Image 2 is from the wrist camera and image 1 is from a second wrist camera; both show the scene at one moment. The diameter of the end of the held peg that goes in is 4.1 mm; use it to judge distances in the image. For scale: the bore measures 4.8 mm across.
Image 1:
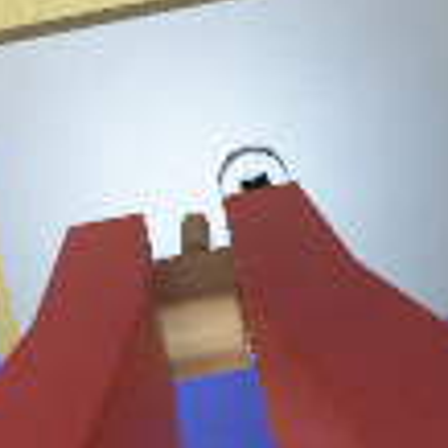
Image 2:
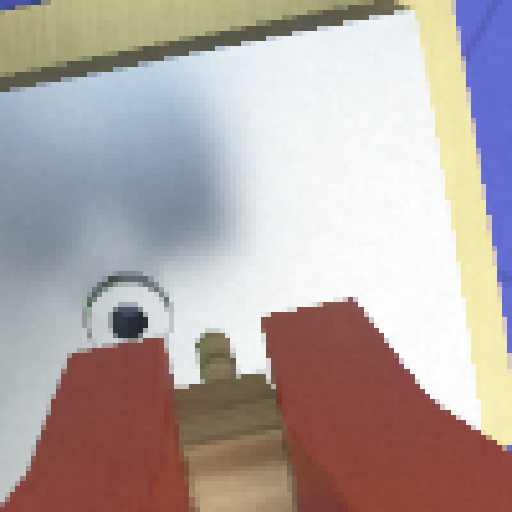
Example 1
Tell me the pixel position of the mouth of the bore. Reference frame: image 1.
(254, 184)
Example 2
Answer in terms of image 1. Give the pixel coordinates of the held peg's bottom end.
(195, 224)
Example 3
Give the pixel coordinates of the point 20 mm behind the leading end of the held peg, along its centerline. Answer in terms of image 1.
(199, 274)
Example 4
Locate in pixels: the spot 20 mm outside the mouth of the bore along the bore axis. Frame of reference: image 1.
(268, 224)
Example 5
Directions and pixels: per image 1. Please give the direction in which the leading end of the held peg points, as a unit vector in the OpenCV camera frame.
[0.02, -0.15, 0.99]
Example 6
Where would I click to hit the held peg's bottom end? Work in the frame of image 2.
(213, 346)
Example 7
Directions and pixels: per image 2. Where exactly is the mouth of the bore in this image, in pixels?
(128, 322)
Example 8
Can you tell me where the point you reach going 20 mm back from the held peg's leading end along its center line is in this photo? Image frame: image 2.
(225, 407)
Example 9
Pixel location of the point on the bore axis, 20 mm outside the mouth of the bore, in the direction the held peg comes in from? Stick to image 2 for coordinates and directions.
(126, 375)
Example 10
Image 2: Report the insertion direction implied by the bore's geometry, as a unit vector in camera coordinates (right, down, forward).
[-0.01, -0.15, 0.99]
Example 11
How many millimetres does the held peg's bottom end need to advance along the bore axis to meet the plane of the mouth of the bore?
14.8 mm
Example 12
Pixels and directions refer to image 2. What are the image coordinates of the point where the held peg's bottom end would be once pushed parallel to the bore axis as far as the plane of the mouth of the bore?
(208, 309)
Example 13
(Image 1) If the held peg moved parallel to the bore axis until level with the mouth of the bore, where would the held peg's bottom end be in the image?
(191, 194)
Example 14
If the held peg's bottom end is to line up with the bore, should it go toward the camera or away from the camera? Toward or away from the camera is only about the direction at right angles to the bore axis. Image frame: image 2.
Away
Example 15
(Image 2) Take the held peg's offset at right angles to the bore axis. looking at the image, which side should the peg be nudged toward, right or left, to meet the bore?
left
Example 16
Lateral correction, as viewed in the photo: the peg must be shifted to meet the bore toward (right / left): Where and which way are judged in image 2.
Left
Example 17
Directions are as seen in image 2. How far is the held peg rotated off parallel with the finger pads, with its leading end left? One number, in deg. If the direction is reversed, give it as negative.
1
